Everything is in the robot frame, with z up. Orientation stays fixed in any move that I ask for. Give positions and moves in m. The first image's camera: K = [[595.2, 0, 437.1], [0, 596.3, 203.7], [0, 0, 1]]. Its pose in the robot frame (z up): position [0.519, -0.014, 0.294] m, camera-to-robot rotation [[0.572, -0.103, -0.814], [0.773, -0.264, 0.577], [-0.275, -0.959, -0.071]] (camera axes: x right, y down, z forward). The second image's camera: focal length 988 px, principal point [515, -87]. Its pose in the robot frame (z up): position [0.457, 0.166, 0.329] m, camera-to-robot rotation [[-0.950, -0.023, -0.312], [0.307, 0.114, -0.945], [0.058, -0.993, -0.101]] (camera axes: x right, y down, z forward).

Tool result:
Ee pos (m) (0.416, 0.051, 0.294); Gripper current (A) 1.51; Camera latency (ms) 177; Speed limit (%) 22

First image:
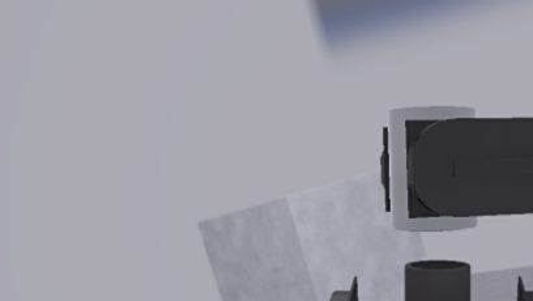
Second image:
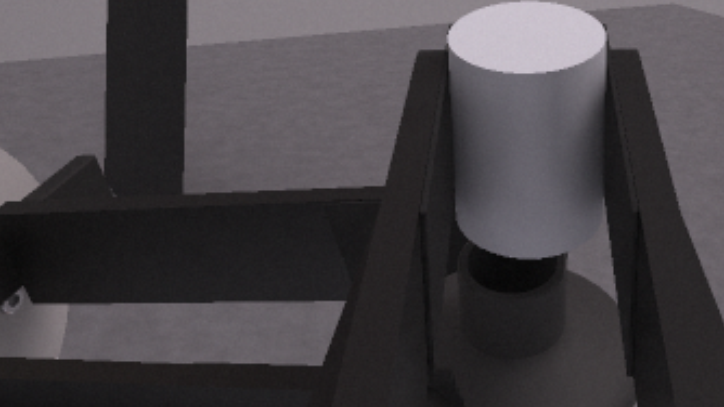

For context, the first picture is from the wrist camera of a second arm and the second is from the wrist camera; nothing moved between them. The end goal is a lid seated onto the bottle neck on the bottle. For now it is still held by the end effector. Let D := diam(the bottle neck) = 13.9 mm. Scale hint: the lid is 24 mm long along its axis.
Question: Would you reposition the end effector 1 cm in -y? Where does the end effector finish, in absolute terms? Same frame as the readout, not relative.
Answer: (0.416, 0.041, 0.294)
